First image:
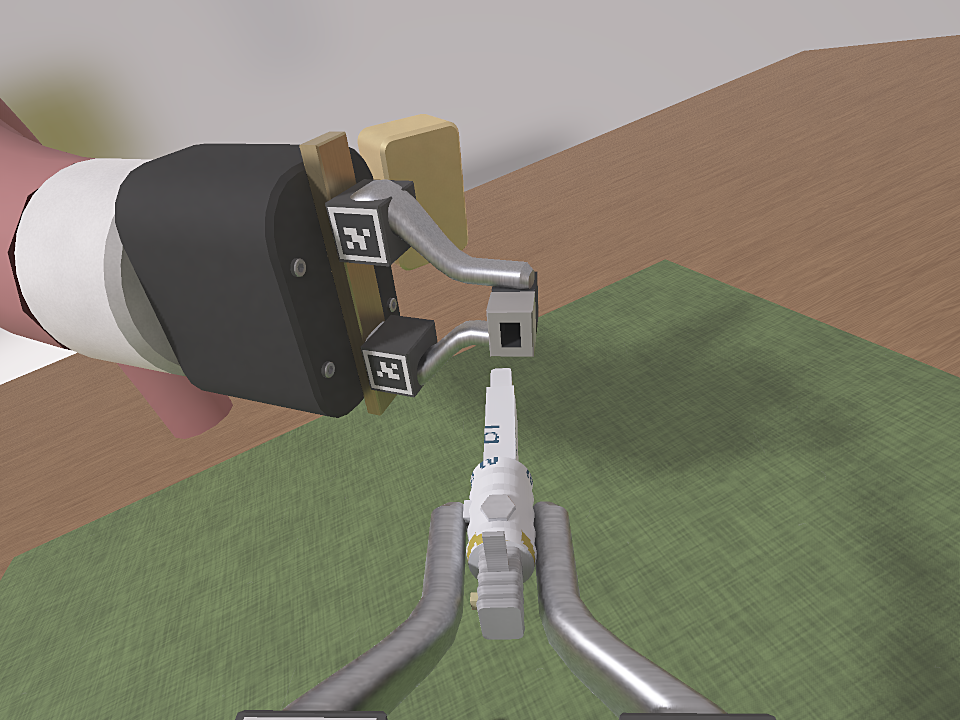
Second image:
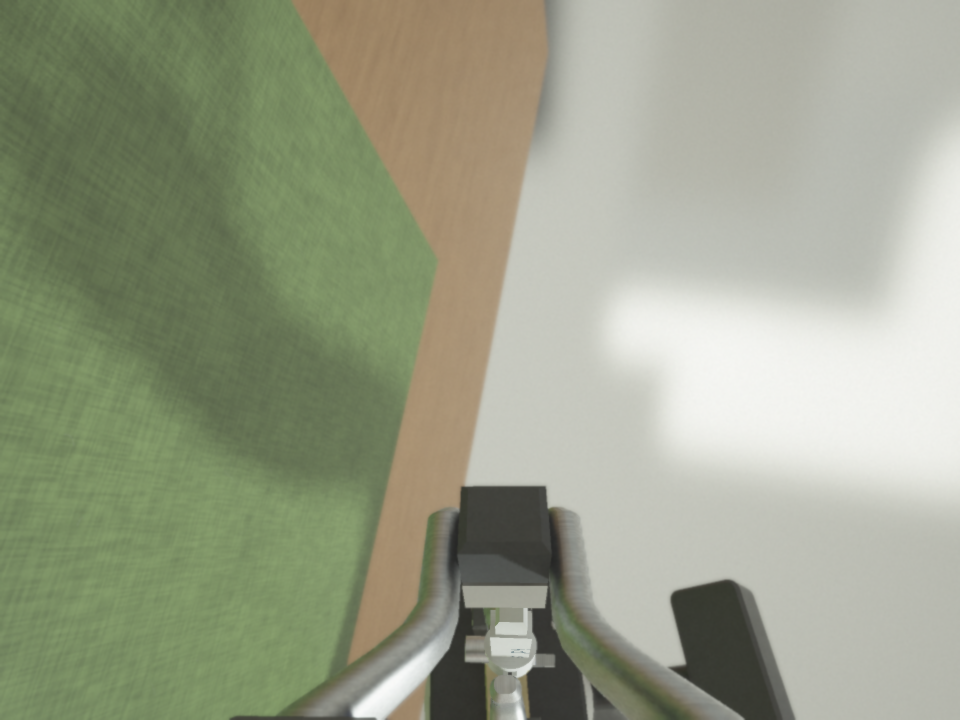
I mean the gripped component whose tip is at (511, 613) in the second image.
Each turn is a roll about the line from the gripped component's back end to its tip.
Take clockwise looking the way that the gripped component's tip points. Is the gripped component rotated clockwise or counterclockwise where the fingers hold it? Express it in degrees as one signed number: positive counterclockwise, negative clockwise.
5

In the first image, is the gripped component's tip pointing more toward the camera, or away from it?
away

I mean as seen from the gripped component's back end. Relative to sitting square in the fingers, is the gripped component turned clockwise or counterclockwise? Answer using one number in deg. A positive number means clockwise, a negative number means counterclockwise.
-5

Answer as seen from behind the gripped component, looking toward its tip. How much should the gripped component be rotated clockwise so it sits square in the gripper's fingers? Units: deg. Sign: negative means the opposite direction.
5
